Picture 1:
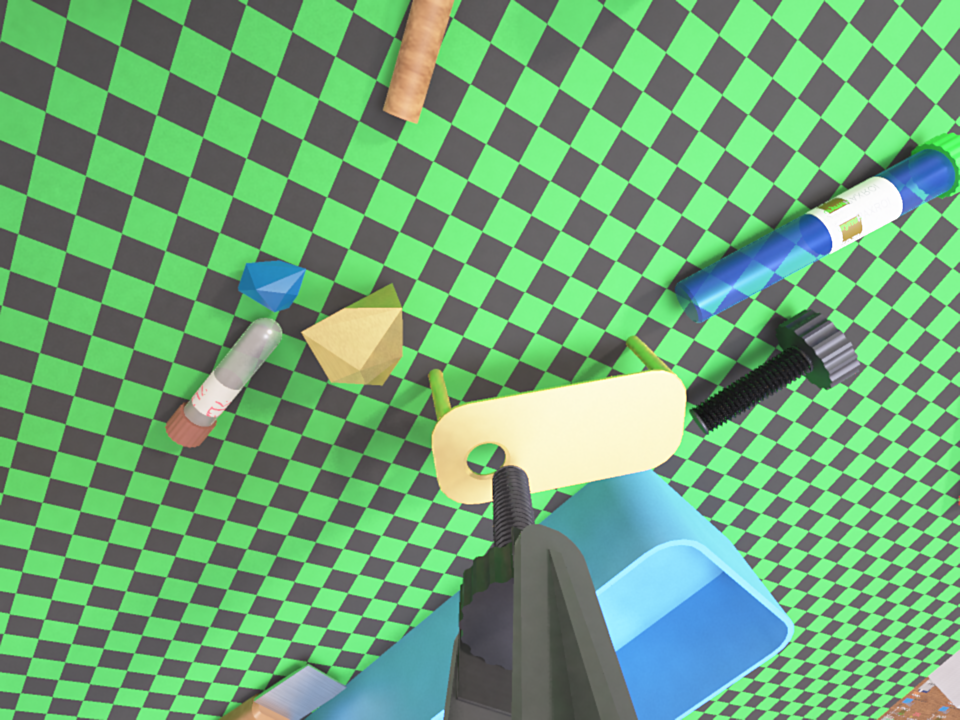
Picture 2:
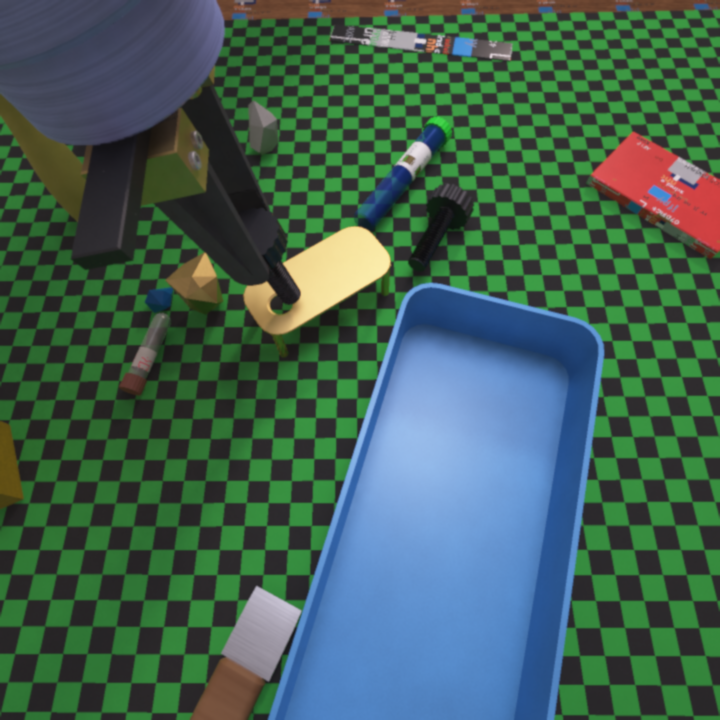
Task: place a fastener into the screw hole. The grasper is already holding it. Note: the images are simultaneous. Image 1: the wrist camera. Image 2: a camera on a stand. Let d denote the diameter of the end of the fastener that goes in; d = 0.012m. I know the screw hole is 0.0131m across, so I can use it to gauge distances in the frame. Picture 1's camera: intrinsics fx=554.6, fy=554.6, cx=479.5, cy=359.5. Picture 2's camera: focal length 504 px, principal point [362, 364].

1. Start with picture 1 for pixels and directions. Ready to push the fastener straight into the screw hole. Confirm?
No. Tilt the fastener's rear end 9° right and 7° away from the camera, pivoting on its tip. Move the fastener 0.52 cm left and 0.42 cm toward the camera. Then guide it straight in.
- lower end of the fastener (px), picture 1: [510, 479]
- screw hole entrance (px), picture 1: [486, 461]
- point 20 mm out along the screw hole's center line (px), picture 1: [499, 503]
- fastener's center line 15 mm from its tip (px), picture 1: [512, 510]
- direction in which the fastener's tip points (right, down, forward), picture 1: [0.00, -0.40, 0.92]
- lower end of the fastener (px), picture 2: [291, 295]
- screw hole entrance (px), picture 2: [281, 303]
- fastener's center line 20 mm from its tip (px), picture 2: [277, 276]
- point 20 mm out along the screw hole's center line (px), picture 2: [274, 283]
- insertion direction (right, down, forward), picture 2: [0.02, 0.39, 0.92]
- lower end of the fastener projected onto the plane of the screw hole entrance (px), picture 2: [293, 302]
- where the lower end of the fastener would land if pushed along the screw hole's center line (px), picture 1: [505, 465]
